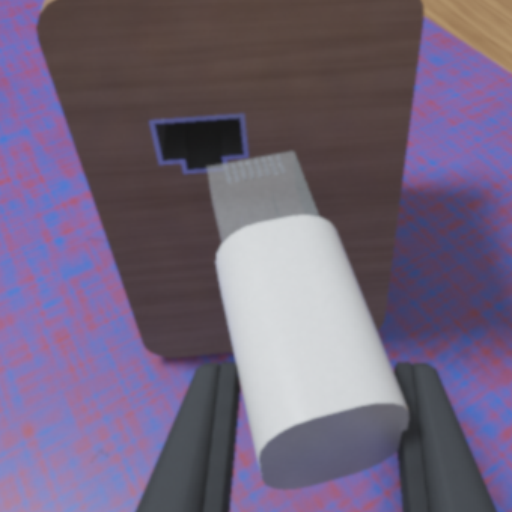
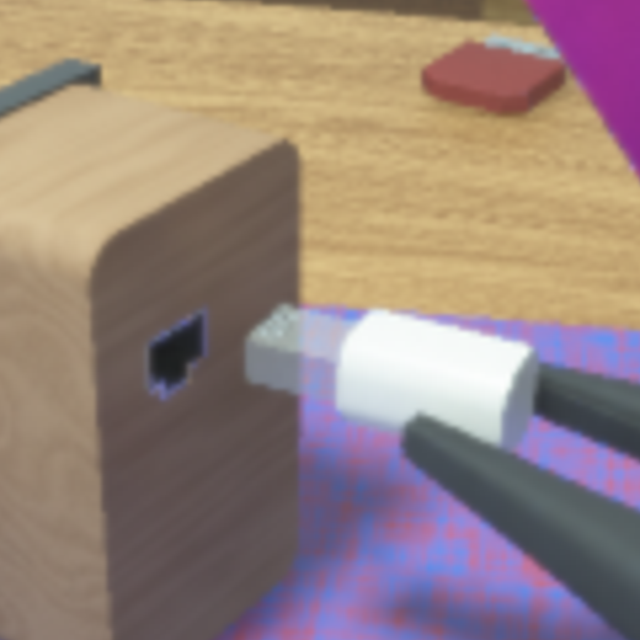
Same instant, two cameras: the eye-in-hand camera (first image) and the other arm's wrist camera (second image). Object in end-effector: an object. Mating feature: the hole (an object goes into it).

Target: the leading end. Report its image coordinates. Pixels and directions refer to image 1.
[252, 175]
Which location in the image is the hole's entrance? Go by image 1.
[200, 139]
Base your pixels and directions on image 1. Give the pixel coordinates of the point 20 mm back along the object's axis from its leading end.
[287, 291]
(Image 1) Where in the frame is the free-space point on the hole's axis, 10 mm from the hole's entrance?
[199, 186]
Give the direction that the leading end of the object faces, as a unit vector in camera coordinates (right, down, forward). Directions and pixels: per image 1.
[-0.27, -0.68, 0.68]
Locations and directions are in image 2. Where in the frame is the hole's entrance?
[176, 350]
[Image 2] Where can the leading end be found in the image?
[263, 341]
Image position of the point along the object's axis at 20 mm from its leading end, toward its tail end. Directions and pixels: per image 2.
[391, 373]
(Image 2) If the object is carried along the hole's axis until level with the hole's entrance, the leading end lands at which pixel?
[206, 321]
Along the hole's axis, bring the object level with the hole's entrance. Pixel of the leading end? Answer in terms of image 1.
[249, 128]
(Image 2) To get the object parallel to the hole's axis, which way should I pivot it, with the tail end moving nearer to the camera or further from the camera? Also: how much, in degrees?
7° nearer
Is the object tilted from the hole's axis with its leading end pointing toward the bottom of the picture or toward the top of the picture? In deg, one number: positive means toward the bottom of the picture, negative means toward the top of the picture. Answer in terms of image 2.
5
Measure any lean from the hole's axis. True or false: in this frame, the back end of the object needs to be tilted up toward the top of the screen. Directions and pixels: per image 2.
False
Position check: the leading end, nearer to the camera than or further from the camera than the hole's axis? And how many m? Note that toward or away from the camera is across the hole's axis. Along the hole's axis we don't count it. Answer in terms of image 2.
0.005 m further
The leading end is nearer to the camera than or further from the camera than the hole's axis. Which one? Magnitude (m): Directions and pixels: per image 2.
0.005 m further
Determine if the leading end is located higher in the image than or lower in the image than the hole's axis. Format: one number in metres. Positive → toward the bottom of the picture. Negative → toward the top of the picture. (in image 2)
-0.005
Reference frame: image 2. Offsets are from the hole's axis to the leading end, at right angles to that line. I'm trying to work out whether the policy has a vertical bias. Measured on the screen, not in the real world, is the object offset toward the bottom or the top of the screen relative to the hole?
Top
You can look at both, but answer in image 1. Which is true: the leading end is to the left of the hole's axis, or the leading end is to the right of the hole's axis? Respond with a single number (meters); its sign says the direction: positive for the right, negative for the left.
0.007
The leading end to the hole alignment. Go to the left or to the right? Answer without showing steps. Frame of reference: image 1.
Left
